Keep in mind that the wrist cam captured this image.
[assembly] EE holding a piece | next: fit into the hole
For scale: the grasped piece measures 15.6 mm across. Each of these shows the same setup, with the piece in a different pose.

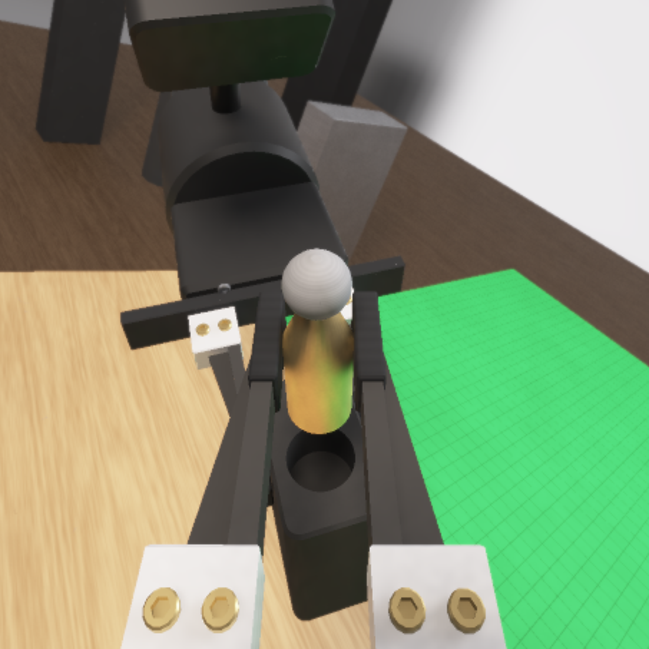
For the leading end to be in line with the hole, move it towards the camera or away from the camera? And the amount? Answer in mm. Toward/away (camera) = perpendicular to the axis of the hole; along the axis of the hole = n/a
0.0 mm

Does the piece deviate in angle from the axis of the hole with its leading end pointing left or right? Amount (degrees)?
0 degrees

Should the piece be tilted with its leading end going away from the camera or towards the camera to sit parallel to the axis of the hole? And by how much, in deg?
0 degrees
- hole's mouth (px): [320, 456]

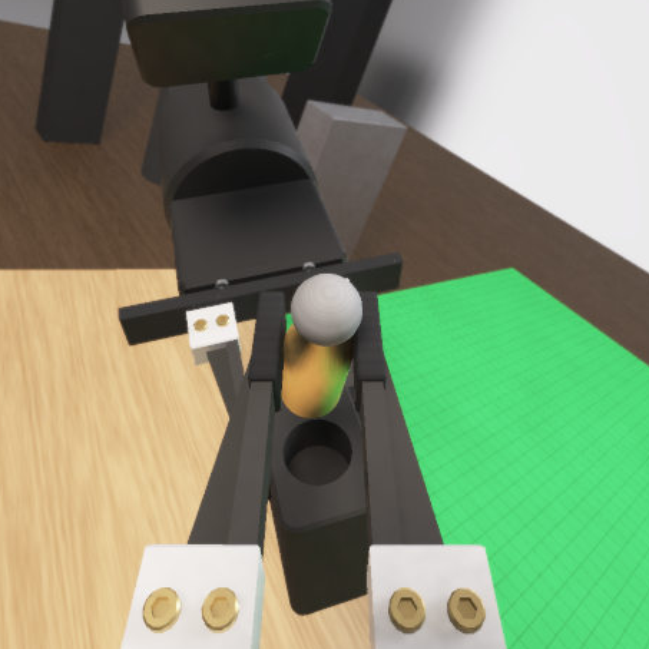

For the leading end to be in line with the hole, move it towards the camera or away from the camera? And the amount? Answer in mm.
towards, 5.0 mm

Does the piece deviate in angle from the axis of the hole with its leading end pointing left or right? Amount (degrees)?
left, 5 degrees

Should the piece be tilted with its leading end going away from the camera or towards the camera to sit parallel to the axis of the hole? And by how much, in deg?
towards, 14 degrees
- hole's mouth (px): [317, 450]
